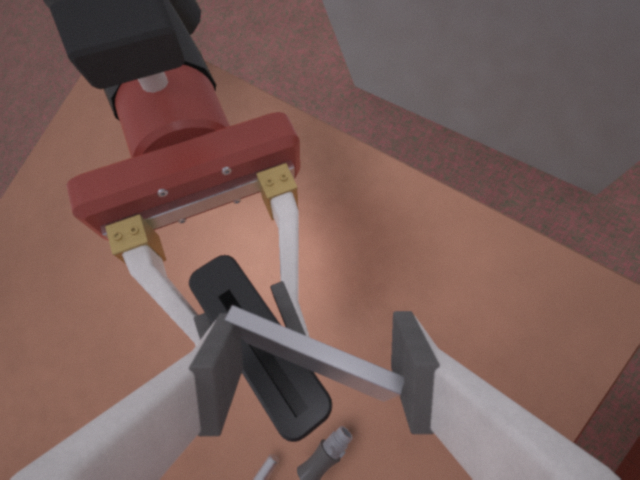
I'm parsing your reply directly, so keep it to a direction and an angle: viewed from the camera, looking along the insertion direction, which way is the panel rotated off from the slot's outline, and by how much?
counterclockwise 31°
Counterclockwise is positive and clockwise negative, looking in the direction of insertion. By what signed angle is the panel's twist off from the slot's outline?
+31°
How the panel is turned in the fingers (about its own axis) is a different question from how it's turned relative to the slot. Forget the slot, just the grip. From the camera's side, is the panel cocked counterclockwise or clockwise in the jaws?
clockwise
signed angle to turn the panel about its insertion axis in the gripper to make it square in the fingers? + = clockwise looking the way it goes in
-23°
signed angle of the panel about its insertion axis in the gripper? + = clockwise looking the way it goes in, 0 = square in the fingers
+23°
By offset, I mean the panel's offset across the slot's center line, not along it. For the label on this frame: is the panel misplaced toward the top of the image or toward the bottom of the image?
Bottom
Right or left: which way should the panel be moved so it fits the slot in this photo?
left
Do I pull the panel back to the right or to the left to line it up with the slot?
left
